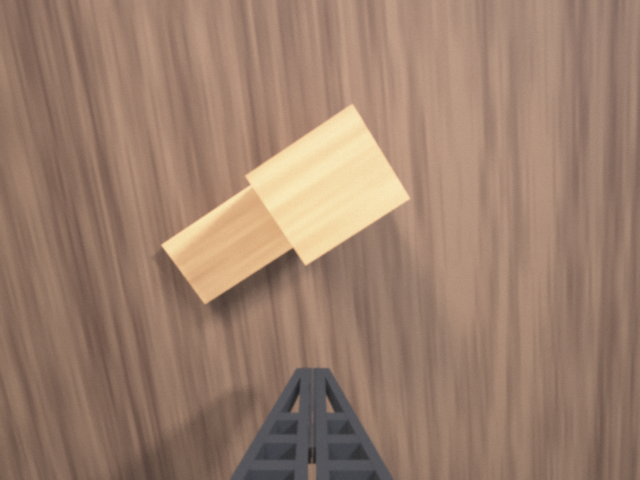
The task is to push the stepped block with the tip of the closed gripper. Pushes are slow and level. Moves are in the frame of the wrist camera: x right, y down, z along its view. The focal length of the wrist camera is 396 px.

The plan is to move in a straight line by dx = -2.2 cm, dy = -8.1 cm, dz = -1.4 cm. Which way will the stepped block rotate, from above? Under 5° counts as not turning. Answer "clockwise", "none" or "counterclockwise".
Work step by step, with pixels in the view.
The push goes from (312, 374) to (245, 148).
In the view, it goes mostly up.
The center of mass is at (304, 197).
The push's line passes left of the center of mass.
Pushing up, left of the center of mass, turns it clockwise.
Answer: clockwise
